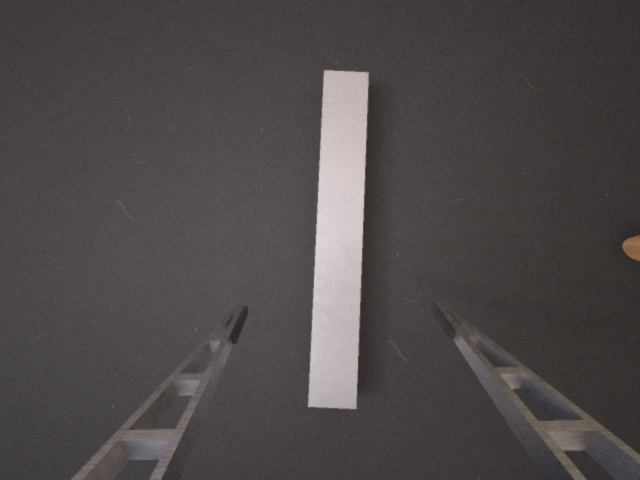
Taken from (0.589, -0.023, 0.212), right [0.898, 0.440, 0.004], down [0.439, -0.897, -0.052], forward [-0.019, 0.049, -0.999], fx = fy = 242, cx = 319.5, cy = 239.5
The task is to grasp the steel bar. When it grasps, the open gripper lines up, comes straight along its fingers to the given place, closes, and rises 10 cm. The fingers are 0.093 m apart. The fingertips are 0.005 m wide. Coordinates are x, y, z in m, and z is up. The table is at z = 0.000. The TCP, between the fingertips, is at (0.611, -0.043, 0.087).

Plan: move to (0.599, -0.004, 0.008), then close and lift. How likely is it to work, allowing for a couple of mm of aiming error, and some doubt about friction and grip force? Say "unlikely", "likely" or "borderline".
borderline

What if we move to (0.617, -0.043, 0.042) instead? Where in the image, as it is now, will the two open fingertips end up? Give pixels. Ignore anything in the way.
(274, 297) and (408, 295)

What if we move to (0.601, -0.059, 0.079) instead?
(223, 324) and (396, 321)
